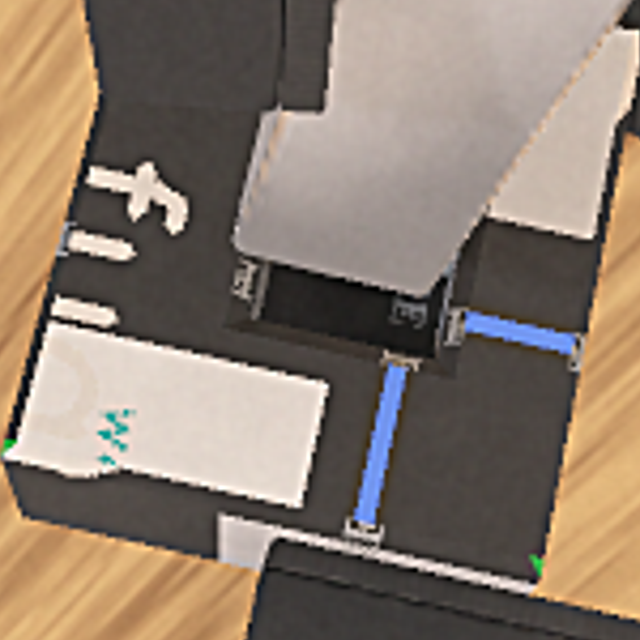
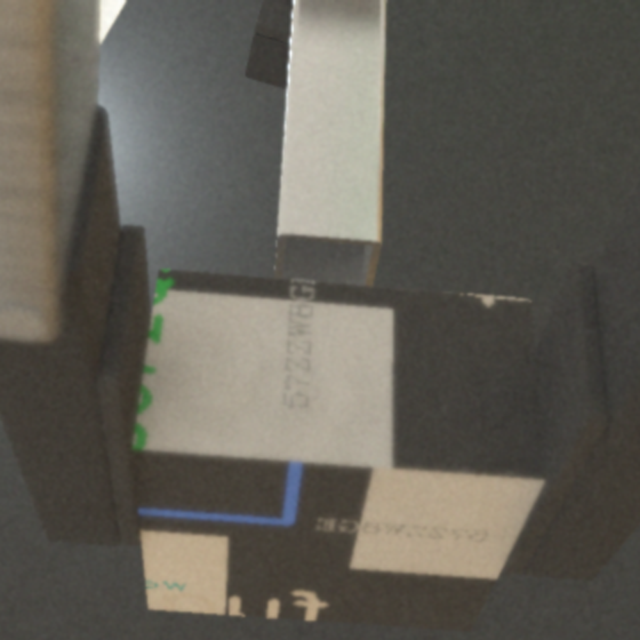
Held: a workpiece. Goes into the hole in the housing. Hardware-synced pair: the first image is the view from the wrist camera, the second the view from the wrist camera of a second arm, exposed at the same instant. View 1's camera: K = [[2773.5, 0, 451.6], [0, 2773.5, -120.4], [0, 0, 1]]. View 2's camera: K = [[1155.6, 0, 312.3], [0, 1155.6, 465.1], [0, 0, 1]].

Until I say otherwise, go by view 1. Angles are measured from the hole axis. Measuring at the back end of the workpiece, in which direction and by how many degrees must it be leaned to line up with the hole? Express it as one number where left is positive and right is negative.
+5°
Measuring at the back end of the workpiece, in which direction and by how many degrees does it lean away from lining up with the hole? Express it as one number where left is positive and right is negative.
-5°
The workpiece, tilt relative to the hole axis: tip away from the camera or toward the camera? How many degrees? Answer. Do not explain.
1° away
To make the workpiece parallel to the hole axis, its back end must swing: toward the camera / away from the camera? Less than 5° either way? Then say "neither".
neither
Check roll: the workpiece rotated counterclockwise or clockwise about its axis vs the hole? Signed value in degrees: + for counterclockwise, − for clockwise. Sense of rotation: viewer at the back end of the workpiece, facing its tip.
0
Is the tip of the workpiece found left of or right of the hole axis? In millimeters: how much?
1.7 mm left
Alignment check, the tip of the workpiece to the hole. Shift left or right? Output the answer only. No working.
right
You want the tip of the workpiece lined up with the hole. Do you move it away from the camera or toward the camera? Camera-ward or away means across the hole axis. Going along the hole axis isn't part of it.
away
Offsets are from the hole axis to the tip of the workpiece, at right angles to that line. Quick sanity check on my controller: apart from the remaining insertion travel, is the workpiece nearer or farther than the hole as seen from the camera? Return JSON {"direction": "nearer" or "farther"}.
{"direction": "nearer"}
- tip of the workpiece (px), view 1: [352, 177]
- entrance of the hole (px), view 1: [364, 242]
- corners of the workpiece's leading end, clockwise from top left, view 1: [276, 58], [471, 107], [429, 299], [229, 249]
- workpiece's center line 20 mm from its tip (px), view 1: [391, 99]
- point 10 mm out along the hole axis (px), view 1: [370, 207]
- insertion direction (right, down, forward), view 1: [-0.08, 0.39, 0.92]
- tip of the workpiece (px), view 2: [325, 268]
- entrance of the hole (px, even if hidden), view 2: [328, 368]
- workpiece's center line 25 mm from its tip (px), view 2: [331, 139]
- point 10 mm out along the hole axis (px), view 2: [331, 312]
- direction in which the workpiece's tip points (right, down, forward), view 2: [-0.04, 0.89, -0.45]
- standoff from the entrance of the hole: 19.7 mm
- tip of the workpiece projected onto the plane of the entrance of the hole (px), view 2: [320, 375]
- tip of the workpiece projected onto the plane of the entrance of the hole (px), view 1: [341, 249]
